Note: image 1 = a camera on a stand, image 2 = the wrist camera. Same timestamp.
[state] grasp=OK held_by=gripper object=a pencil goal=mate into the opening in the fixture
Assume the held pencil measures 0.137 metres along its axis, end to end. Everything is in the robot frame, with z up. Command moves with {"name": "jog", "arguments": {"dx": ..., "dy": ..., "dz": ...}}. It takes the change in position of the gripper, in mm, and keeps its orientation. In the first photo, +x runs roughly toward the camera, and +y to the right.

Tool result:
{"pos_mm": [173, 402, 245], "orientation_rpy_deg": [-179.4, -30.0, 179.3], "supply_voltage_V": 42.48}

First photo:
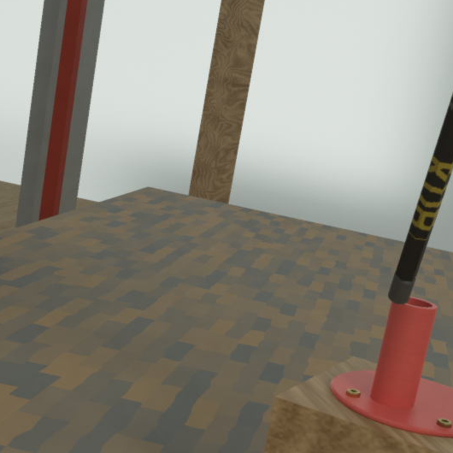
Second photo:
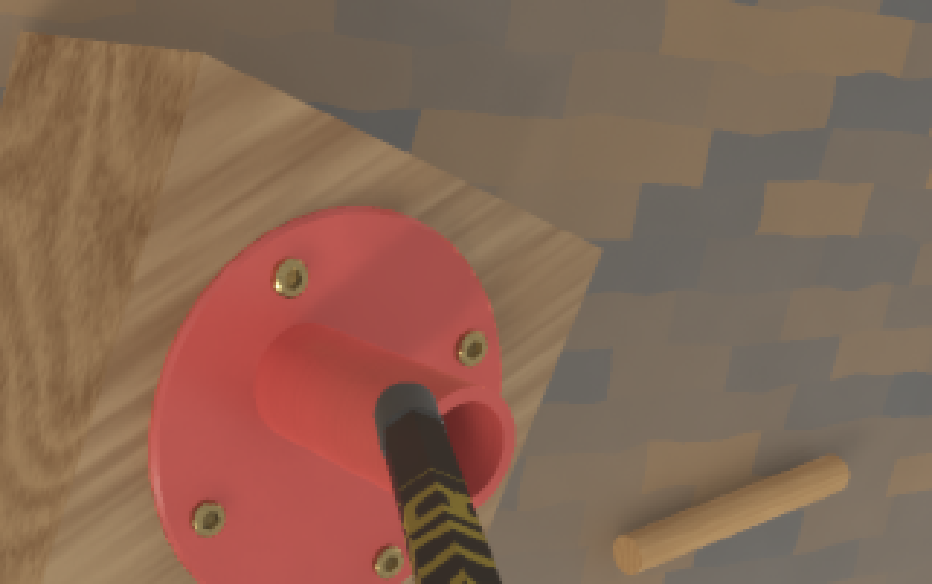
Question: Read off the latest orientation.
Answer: [-179.4, -30.0, 179.3]
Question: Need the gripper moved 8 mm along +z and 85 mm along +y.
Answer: {"name": "jog", "arguments": {"dx": 0, "dy": 85, "dz": 8}}
